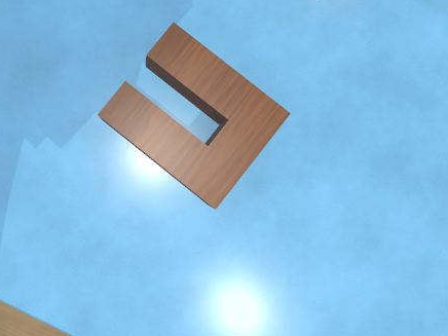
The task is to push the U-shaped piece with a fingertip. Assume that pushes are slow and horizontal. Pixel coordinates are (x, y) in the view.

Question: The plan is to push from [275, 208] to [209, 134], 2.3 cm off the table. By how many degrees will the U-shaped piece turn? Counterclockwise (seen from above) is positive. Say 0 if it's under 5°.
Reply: 0
